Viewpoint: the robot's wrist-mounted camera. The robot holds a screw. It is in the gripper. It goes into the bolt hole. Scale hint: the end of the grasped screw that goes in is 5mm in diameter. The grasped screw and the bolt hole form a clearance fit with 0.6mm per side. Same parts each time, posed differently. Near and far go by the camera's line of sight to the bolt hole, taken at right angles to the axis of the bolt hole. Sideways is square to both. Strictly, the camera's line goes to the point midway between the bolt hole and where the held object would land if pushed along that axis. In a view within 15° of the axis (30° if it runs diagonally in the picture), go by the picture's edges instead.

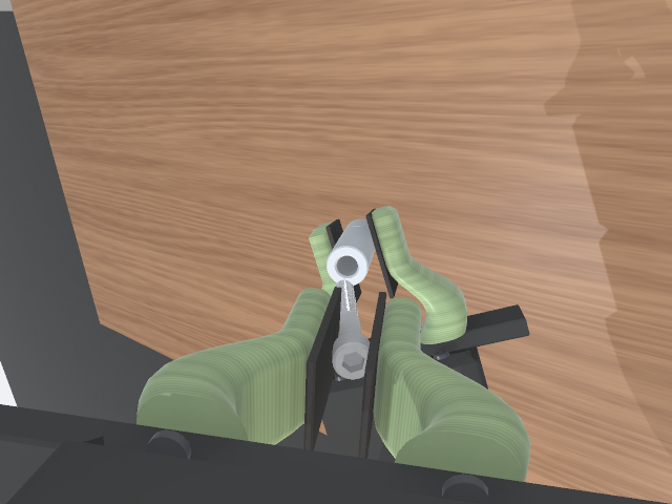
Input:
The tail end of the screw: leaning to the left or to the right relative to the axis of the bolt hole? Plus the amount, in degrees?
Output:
Right, 10°
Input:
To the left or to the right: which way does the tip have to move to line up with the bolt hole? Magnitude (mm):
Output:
Left, 1.7 mm

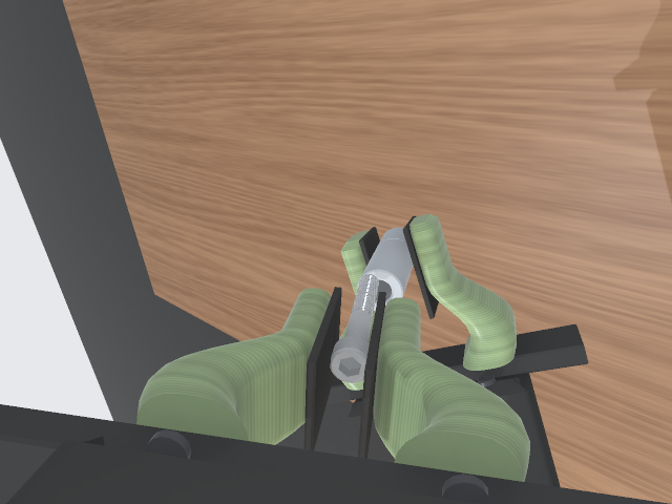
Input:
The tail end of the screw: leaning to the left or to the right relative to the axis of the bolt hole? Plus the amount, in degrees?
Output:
Right, 5°
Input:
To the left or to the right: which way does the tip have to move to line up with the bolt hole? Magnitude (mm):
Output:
Right, 3.4 mm
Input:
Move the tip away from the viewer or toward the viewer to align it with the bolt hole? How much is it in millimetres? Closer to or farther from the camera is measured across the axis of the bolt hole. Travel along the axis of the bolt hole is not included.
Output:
Away, 2.6 mm

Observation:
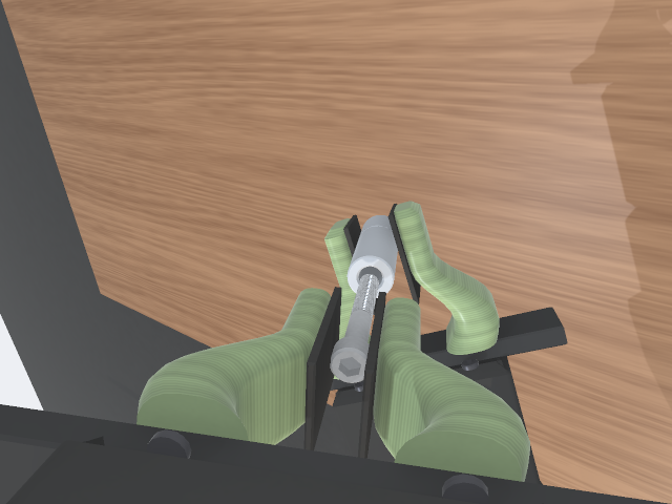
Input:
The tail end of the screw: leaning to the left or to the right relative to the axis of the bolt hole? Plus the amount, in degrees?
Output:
0°
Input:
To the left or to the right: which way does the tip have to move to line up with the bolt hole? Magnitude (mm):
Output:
0.0 mm
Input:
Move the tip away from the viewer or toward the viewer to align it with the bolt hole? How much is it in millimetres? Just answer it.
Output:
0.0 mm

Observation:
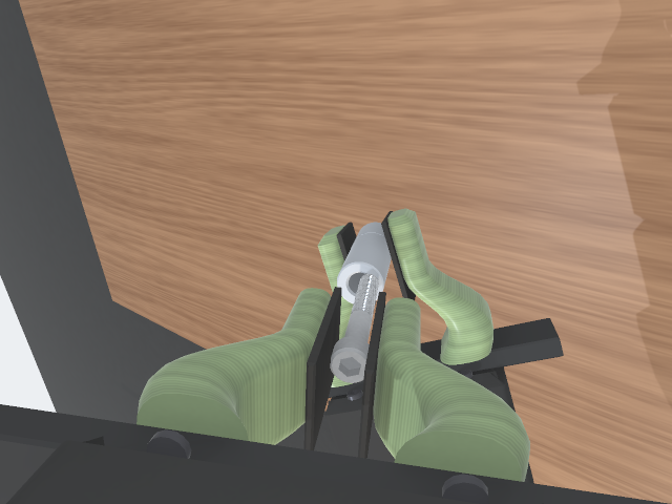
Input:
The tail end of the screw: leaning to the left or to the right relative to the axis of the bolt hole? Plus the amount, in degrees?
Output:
Right, 2°
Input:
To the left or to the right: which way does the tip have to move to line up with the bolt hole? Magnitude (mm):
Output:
Left, 2.1 mm
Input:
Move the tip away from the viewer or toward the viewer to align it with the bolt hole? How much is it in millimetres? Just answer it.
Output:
Away, 1.6 mm

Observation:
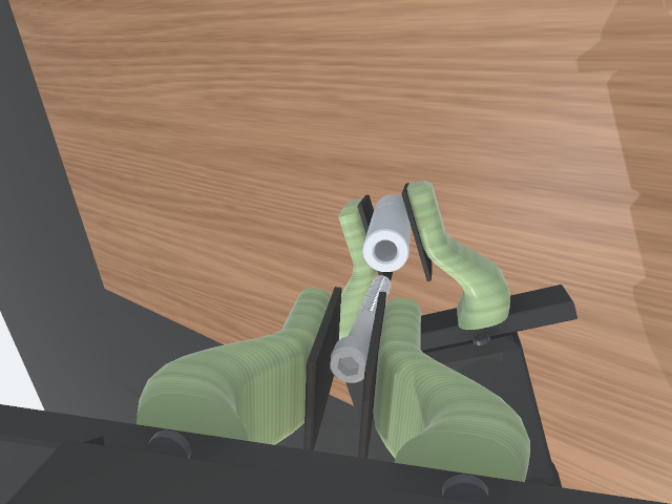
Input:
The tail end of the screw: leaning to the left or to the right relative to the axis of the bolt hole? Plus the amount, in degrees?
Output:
Left, 5°
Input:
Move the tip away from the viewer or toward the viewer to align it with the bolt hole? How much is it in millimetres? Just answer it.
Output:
Toward, 5.5 mm

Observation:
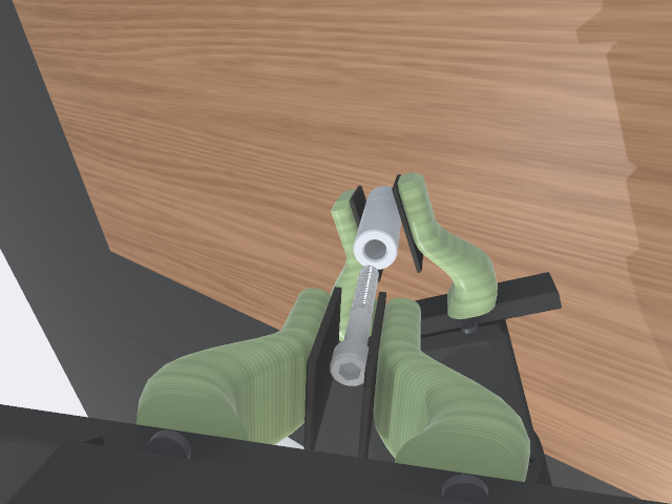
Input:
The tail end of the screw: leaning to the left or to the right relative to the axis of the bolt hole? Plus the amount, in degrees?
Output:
0°
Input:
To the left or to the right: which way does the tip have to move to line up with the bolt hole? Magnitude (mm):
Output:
Right, 0.3 mm
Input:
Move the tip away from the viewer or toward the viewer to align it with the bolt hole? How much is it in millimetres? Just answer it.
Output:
Toward, 0.3 mm

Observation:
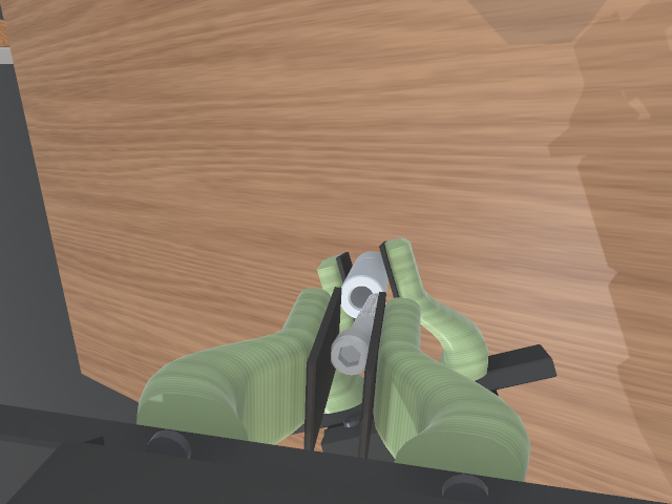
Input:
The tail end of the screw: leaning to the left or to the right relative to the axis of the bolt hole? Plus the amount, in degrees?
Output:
Left, 4°
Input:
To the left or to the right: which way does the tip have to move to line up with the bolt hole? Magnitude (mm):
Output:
Left, 4.1 mm
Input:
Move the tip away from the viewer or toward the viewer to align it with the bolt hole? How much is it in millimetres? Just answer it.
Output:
Away, 1.4 mm
